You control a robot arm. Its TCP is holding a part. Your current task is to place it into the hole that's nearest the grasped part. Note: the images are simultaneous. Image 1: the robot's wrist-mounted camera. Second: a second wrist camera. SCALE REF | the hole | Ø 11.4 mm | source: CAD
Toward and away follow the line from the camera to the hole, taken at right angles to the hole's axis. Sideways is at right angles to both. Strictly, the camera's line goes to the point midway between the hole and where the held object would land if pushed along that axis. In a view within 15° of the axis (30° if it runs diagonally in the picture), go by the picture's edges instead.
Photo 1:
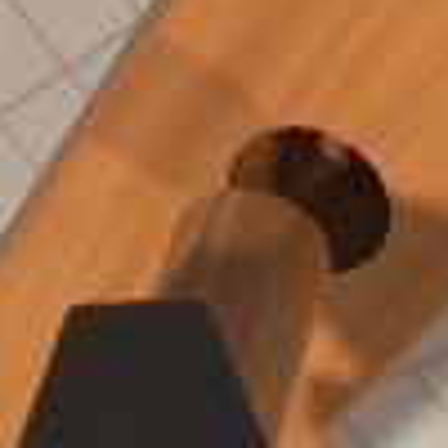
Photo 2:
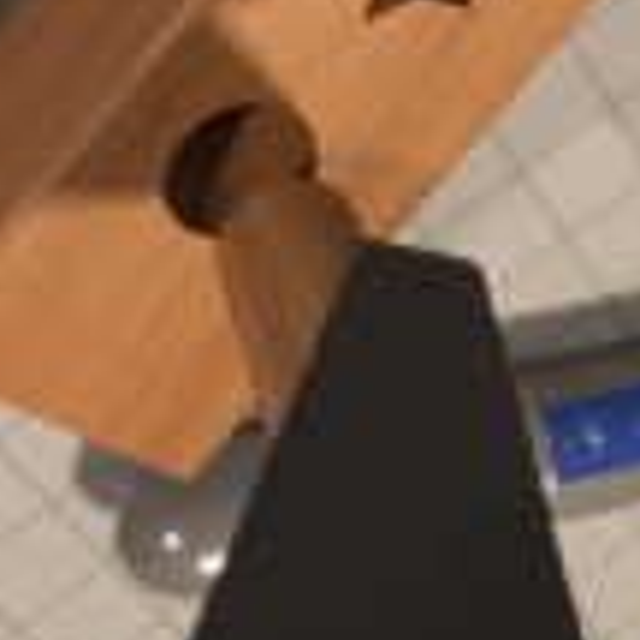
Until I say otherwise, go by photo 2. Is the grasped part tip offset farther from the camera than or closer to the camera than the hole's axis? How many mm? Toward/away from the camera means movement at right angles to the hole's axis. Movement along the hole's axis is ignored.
1.2 mm farther
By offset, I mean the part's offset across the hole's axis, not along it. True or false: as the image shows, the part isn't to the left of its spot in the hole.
True
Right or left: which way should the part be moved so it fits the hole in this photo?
left
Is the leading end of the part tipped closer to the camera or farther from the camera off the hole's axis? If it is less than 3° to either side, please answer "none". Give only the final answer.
Farther
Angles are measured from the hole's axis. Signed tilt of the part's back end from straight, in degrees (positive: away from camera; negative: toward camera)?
-9°
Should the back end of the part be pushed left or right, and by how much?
Right, 4°
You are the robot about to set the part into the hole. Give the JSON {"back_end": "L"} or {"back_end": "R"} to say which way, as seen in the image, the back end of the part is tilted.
{"back_end": "L"}
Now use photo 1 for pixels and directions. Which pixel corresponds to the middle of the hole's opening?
[308, 201]
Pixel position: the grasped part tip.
[251, 252]
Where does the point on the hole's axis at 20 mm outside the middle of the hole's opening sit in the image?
[195, 382]
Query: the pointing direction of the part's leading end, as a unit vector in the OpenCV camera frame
[0.26, -0.71, 0.65]
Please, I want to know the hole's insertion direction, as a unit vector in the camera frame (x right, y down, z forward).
[0.40, -0.62, 0.68]
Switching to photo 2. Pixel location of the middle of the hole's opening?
[241, 171]
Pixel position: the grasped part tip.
[289, 246]
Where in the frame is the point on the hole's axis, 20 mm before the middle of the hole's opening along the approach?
[335, 358]
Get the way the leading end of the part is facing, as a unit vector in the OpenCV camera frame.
[-0.26, -0.33, 0.91]
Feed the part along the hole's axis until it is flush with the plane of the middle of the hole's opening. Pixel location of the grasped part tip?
[255, 179]
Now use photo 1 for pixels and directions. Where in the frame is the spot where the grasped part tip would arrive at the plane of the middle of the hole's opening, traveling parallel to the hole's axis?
[292, 189]
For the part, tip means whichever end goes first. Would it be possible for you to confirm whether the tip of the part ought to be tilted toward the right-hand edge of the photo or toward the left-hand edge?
It ought to be tilted toward the right-hand edge.
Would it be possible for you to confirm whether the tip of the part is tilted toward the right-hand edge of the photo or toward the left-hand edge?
It is tilted toward the left-hand edge.
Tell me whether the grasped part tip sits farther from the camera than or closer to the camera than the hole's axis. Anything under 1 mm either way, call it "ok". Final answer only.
ok
